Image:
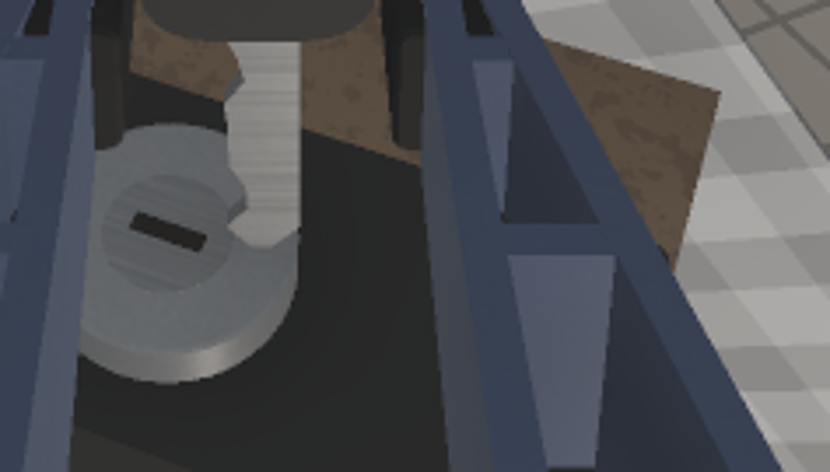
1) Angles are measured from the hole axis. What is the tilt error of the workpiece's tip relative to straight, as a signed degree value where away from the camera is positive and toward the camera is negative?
-6°
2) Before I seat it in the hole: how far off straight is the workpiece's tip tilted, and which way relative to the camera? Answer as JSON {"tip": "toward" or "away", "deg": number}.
{"tip": "toward", "deg": 6}
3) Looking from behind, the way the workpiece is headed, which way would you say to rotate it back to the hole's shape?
Clockwise.
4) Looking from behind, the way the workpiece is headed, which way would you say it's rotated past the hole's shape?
Counterclockwise.
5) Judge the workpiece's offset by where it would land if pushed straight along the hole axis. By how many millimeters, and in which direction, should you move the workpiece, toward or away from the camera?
1.1 mm away from the camera
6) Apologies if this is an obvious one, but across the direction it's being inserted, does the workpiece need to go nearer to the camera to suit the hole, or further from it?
further
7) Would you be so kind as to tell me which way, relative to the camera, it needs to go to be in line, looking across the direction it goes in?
Away from the camera
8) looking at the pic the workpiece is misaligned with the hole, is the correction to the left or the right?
to the left
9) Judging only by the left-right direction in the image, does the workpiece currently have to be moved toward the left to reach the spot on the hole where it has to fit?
Yes
